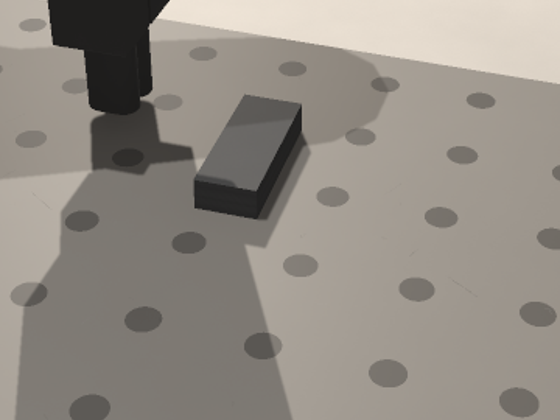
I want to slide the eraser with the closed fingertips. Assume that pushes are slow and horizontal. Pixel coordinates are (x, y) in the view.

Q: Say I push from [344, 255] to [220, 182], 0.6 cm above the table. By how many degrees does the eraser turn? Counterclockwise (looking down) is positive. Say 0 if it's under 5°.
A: -41
